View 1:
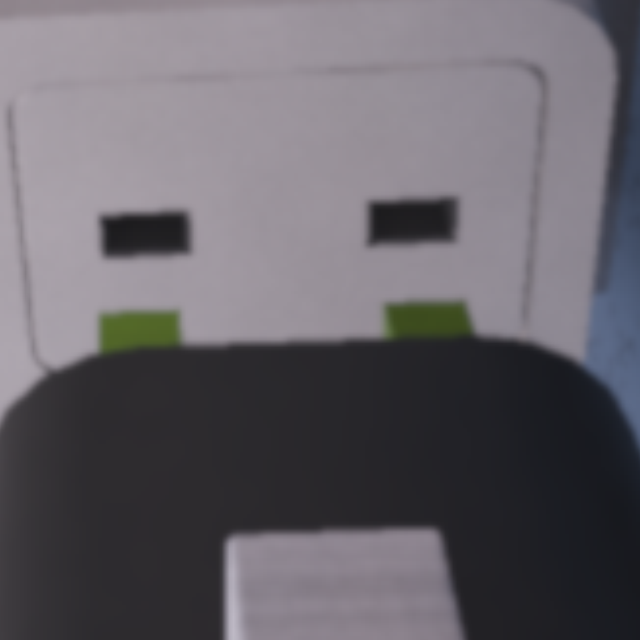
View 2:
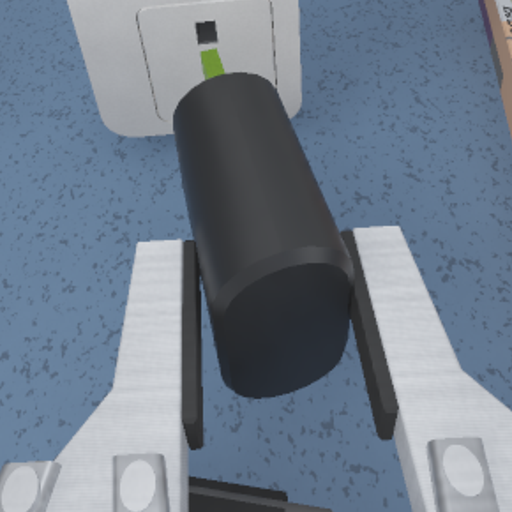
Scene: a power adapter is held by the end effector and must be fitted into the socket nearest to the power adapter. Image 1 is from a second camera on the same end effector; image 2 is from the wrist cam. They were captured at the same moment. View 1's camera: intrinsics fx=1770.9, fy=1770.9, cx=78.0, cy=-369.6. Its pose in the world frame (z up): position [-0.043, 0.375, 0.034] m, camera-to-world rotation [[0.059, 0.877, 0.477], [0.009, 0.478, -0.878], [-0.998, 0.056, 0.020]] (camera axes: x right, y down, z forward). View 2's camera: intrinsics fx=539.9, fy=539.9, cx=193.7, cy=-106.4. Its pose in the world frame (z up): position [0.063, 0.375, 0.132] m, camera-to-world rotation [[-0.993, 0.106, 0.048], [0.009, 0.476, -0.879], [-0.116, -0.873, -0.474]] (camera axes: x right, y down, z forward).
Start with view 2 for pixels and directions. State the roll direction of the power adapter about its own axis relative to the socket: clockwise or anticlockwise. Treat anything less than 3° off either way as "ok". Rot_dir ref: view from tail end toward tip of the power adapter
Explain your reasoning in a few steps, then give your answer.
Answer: Across its tip, its midline runs from [204, 91] to [220, 88]
Matched to the socket, that would run from [204, 92] to [220, 88]
So it's rolled about 1° clockwise
Answer: ok

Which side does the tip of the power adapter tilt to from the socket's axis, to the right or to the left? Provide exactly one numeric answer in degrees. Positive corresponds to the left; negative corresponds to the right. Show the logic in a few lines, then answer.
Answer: Tip at [212, 90]
50 mm back along its center line: [281, 316]
If it were straight, that would be at [223, 326]
The difference has a component of 58.6 px to the right
At about 5.93 px/mm, that's 58.6 / 5.93 = 9.9 mm
Its tail end leans asin(9.9 / 50) = 11° that way, so its tip points to the left
Answer: 11

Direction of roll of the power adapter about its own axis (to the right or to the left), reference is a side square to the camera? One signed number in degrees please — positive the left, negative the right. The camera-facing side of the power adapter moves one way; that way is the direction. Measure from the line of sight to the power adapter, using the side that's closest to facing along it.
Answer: -8

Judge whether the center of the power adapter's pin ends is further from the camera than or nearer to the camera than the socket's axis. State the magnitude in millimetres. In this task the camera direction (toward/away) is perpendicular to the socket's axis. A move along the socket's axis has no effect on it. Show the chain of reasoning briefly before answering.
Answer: View 2: tip at [212, 90], socket at [210, 63]
View 1: tip at [280, 323], socket at [279, 228]
Let g be the gap along the axis, d the offset away from view 2's camera, and s the offset to the right in view 2
s ≈ 0.1 mm
In view 2 it looks 6.3 mm out along the axis: 0.72 g + 0.7 d = 6.3
In view 1 it looks -0.9 mm across the axis (right is positive): 0.99 d + 0.16 s = -0.9
Solving: g = 9.6 mm, d = -0.9 mm
Answer: Nearer, 0.9 mm
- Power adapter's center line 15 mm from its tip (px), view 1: [305, 467]
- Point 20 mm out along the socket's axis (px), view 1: [309, 441]
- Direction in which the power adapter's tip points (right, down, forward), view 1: [0.00, -0.29, 0.96]
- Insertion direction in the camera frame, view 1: [-0.01, -0.48, 0.88]
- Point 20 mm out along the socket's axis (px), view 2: [213, 128]
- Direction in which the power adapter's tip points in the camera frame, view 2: [-0.21, -0.45, 0.87]
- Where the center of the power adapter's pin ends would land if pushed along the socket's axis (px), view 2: [211, 61]
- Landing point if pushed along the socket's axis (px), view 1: [268, 227]

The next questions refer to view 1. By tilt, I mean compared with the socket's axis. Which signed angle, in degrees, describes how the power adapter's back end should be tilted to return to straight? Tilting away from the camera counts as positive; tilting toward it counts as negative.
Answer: +11°

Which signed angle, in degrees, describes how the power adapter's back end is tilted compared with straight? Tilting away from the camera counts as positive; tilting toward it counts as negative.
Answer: -11°
